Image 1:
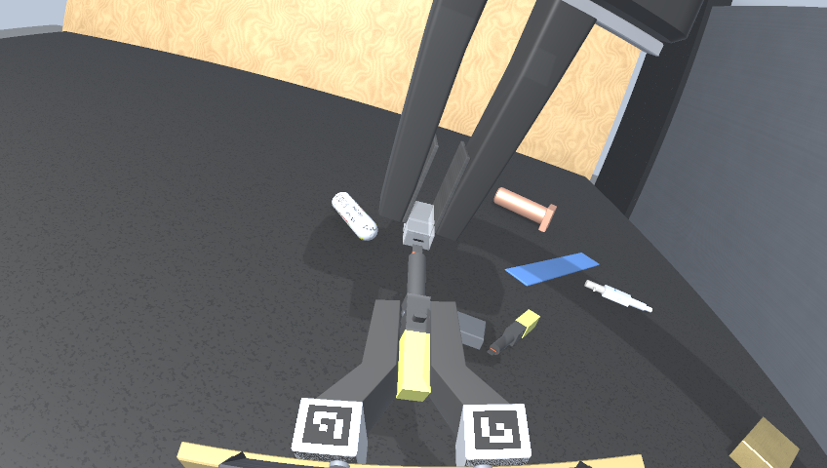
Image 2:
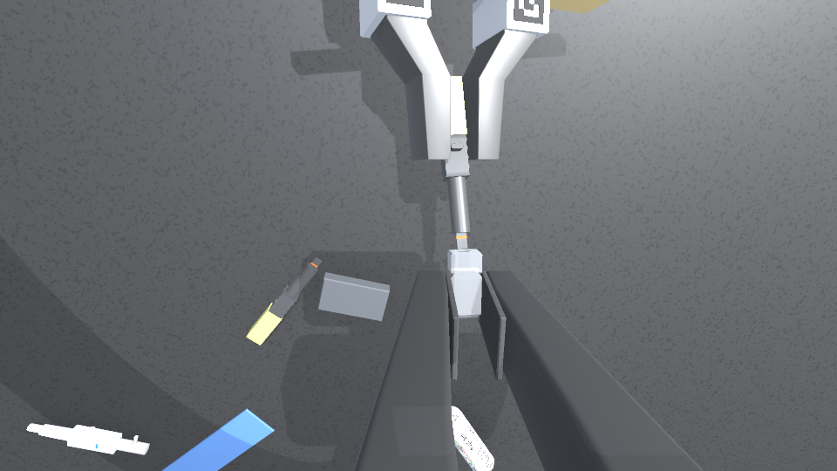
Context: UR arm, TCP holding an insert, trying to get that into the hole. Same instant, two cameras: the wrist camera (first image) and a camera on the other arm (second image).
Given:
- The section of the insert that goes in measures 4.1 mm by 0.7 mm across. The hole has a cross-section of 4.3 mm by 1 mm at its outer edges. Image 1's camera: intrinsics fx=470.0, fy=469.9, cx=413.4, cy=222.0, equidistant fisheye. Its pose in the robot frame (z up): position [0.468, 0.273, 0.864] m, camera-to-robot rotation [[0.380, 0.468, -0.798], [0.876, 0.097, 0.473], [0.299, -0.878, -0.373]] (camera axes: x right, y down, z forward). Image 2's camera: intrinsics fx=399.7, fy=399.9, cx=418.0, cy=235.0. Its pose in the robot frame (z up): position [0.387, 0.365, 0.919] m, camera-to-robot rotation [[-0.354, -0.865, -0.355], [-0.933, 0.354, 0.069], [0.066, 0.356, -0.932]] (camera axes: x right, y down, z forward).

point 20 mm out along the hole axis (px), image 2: (465, 194)

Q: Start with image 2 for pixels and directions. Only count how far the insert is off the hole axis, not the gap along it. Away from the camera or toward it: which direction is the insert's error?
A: Away from the camera.
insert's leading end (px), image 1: (417, 245)
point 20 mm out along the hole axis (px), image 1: (417, 274)
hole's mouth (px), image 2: (464, 251)

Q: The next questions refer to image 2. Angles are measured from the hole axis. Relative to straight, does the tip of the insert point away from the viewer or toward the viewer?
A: toward

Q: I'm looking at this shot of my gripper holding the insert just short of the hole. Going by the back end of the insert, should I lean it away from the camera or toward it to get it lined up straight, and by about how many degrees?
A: Toward the camera, 12°

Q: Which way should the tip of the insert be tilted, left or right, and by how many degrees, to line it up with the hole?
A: Left, 6 degrees

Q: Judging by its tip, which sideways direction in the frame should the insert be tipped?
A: Left
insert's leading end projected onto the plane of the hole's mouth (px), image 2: (462, 249)

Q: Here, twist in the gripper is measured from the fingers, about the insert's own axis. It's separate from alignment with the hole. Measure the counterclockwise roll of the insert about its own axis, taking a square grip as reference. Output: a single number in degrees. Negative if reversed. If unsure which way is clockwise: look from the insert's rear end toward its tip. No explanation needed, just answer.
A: -14

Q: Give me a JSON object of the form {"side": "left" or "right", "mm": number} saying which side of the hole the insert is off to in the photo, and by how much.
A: {"side": "left", "mm": 1}
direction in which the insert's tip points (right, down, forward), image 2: [0.08, 0.99, -0.06]
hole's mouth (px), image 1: (418, 240)
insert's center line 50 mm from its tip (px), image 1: (413, 362)
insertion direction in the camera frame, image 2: [0.01, 0.99, 0.16]
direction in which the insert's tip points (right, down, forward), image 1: [0.03, -0.74, 0.67]
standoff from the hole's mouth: 0 mm

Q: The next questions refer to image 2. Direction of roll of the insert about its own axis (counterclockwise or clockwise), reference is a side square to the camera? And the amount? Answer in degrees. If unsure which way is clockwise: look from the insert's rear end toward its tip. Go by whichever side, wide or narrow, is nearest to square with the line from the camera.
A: Unclear from this view: somewhere between 20° clockwise and 21° counterclockwise. I'd look again from closer, or from another side.
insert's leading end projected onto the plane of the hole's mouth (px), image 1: (417, 245)
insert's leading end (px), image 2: (462, 249)
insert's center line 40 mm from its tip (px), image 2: (452, 140)

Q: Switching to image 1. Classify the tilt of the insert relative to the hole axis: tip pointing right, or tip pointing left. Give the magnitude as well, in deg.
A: right, 1°
